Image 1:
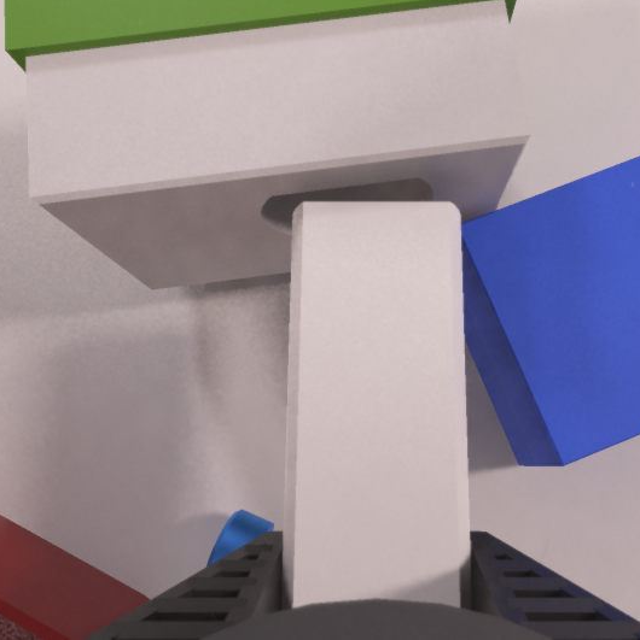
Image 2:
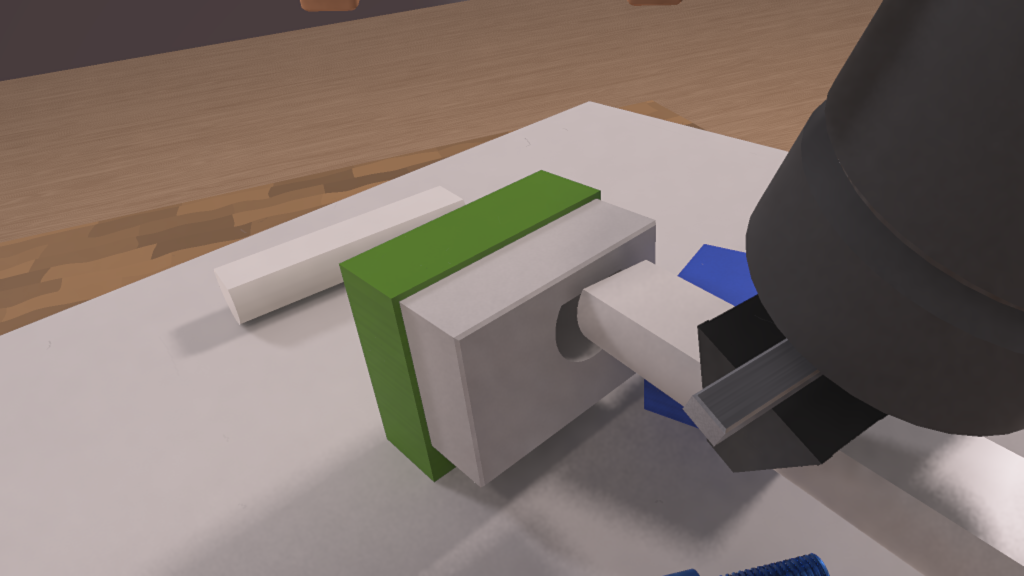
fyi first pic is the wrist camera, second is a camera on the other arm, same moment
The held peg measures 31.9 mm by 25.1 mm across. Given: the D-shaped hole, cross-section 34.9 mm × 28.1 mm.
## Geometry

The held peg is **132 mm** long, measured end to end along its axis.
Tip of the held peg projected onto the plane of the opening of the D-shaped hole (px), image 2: [603, 291]
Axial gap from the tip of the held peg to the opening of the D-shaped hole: 5.6 mm
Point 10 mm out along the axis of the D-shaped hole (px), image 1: [354, 254]
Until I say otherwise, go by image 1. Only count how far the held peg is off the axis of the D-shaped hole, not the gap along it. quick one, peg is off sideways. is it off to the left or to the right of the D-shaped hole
to the right
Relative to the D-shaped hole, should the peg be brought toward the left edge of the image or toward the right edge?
It should be brought toward the left edge.
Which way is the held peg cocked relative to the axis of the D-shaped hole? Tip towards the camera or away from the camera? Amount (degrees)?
Away, 1°
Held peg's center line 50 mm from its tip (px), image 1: [376, 489]
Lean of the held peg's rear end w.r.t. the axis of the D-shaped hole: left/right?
Left
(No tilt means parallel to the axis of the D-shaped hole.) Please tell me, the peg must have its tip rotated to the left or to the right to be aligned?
To the left.
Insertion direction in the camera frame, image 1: [-0.13, -0.97, 0.21]
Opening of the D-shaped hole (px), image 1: [348, 207]
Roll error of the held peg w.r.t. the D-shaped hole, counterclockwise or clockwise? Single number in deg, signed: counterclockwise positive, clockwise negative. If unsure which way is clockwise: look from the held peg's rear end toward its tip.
-1
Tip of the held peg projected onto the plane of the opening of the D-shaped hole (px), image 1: [372, 193]
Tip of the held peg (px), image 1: [376, 220]
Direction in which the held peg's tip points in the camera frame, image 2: [-0.56, -0.39, 0.73]
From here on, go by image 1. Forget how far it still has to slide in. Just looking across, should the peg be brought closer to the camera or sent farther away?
farther away
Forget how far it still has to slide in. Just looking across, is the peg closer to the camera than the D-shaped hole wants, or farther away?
closer
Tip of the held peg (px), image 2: [615, 298]
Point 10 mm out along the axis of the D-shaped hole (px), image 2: [616, 325]
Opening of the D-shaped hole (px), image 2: [593, 313]
